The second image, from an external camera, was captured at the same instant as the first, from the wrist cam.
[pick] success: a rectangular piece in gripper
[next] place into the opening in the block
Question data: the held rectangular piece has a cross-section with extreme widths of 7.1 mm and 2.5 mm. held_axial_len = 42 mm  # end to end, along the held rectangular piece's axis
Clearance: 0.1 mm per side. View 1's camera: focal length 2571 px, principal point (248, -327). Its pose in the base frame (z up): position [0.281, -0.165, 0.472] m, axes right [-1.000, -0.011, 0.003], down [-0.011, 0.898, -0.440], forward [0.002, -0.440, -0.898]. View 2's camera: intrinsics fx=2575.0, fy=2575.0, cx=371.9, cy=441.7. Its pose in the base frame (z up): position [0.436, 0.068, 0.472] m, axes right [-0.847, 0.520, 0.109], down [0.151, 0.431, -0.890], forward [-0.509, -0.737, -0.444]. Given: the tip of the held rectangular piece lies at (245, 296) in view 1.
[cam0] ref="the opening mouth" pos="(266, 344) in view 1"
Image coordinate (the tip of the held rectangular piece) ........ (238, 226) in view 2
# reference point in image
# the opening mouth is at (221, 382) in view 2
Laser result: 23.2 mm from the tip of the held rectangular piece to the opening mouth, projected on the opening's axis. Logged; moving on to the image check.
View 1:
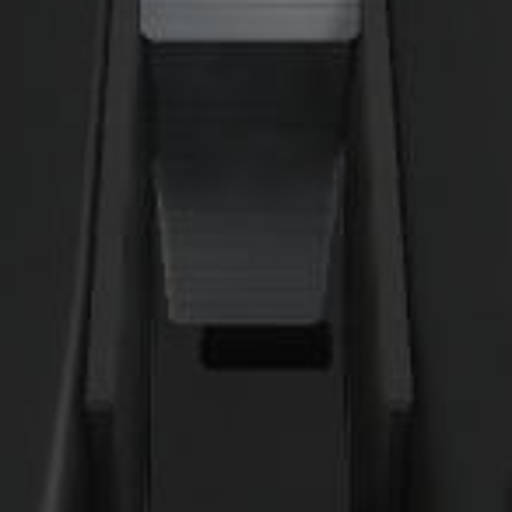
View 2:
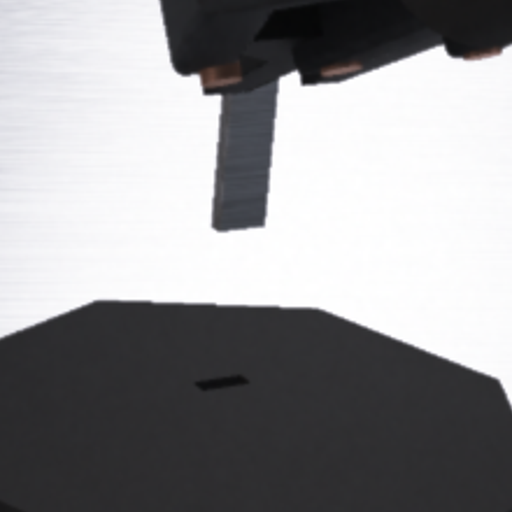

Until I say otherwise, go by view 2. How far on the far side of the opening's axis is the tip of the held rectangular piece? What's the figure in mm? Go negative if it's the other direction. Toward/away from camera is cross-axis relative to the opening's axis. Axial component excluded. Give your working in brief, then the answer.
Lower end at (238, 226), opening at (221, 382)
Gap along the axis ≈ 23.2 mm
Pushed straight in, it lands at (222, 392)
Its miss has a component of 9.1 px to the near side
Scale that way ≈ 3.3 px/mm
Offset = 9.1 / 3.3 = 2.8 mm
Final answer: -2.8
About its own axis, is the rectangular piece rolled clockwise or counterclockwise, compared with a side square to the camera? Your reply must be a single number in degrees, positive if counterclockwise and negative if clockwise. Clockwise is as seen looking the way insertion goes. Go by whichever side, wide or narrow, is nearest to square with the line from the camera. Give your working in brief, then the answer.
Across its lower end, its midline runs from (213, 229) to (262, 223)
Square to the camera, that would run from (209, 224) to (266, 229)
So it's rolled about 31° counterclockwise
Final answer: 31
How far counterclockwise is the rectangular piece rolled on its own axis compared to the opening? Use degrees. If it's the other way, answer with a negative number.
1
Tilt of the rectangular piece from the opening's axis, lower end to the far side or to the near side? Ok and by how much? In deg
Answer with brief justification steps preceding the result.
If it were straight, the rectangular piece would be seen about 68° from end-on
It's seen about 69° from end-on
Its rear end leans 69 - 68 = 1° to the far side, so its lower end points to the near side
Final answer: 1° to the near side
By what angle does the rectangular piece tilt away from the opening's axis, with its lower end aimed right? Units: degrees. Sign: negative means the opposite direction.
0
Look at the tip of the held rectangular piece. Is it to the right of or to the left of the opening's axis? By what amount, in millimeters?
0.2 mm right
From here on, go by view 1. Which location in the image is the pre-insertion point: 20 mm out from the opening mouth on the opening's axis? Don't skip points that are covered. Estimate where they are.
(270, 260)
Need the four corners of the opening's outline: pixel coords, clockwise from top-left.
(201, 319), (332, 320), (333, 371), (200, 369)
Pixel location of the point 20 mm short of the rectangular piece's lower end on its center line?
(247, 181)
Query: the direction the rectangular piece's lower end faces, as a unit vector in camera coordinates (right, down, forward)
[-0.01, 0.45, 0.89]
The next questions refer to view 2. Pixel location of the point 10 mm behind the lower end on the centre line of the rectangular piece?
(244, 151)
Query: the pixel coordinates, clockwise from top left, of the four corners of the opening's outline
(192, 382), (241, 374), (251, 383), (202, 391)
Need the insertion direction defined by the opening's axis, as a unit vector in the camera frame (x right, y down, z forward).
[-0.11, 0.89, 0.44]
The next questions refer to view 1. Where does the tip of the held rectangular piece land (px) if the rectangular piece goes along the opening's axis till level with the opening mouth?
(244, 389)
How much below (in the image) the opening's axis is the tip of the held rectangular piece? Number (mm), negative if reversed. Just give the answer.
2.5
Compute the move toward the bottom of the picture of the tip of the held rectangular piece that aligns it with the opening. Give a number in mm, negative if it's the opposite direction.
-2.5
